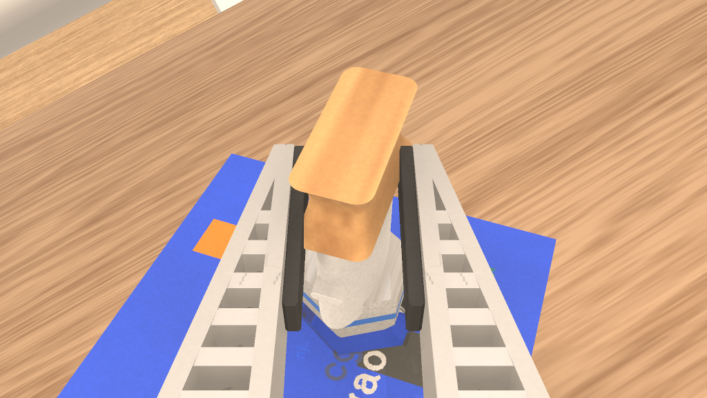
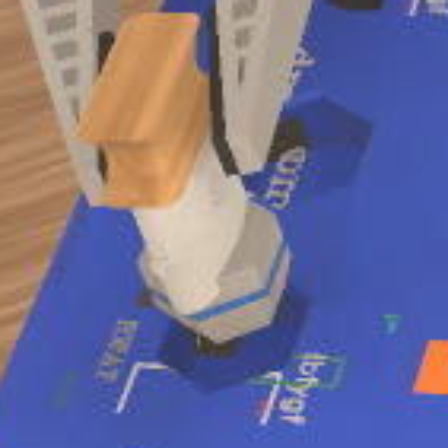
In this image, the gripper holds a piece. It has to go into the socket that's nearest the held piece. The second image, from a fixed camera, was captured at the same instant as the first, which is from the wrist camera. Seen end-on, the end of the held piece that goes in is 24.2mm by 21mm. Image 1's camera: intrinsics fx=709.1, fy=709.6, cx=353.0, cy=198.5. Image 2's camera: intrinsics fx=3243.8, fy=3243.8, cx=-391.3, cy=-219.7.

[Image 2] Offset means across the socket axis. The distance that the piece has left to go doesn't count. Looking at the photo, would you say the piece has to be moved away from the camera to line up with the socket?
No
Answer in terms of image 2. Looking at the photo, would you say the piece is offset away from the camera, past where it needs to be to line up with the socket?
Yes
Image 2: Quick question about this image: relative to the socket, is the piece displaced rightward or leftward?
It's displaced rightward.
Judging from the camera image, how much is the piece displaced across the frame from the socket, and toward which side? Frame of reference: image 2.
2 mm toward the right
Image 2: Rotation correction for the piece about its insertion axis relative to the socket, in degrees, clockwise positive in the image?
+2
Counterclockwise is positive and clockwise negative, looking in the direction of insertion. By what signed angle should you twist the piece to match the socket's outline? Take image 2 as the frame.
-2°
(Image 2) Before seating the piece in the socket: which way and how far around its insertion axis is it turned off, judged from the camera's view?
counterclockwise 2°
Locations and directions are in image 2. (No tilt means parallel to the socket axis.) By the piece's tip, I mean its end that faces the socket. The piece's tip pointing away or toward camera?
toward
